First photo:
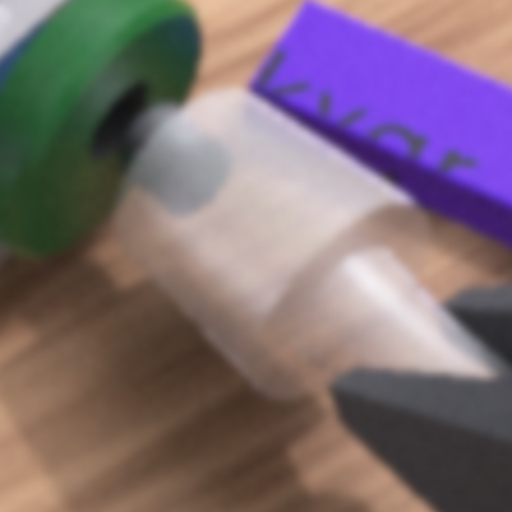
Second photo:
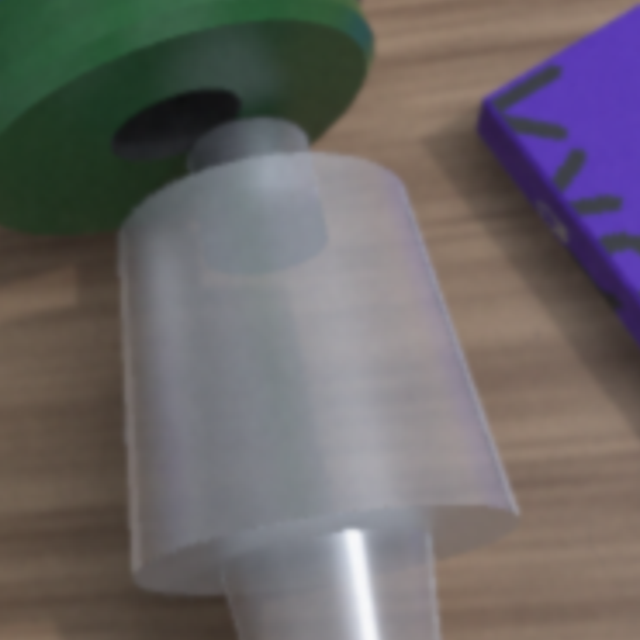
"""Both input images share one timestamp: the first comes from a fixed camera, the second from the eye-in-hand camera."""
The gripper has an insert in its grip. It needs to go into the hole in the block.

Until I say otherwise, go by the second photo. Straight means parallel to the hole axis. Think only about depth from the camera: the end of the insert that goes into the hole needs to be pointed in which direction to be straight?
Toward the camera
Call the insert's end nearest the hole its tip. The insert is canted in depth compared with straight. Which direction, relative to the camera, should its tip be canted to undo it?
Toward the camera
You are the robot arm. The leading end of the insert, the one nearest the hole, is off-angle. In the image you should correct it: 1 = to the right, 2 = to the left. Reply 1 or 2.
2
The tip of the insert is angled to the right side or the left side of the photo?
It is angled to the right side.
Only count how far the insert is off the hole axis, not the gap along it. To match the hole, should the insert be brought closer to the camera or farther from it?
Closer
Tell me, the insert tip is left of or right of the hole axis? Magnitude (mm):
6.6 mm right
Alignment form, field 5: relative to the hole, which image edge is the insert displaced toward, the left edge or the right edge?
Right edge
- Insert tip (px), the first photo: (148, 138)
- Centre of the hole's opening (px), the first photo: (119, 120)
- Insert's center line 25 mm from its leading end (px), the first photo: (248, 222)
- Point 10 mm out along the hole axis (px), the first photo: (166, 153)
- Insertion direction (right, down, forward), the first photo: [-0.72, -0.55, 0.42]
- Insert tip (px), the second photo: (246, 148)
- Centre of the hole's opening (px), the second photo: (176, 125)
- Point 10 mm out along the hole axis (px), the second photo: (206, 204)
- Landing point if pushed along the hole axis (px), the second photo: (242, 136)
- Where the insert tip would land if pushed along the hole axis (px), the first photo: (140, 133)
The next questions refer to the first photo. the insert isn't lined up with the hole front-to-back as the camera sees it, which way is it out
back, away from the camera
